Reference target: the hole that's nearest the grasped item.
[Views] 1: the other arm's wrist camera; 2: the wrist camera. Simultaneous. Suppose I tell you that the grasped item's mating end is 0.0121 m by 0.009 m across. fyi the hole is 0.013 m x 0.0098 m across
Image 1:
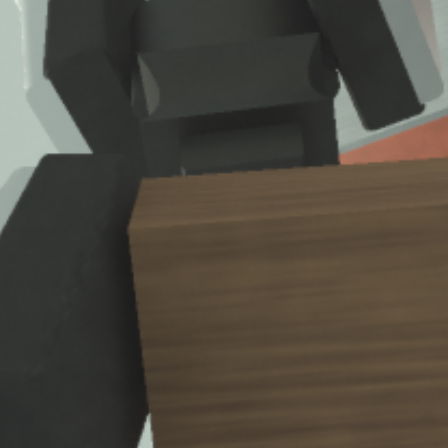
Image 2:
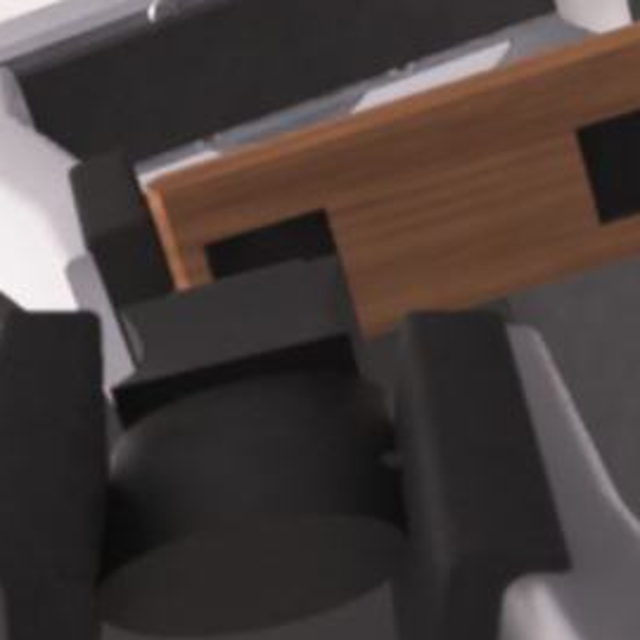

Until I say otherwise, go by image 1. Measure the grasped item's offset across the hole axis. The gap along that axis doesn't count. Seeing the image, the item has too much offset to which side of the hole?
The left
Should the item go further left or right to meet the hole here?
right
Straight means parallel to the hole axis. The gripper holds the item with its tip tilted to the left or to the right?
The tip is tilted to the right.
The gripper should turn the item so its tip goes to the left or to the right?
So the tip goes to the left.
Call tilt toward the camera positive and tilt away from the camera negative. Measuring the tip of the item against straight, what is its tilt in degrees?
-19.4°
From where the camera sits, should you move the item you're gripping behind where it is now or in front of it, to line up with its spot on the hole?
Behind
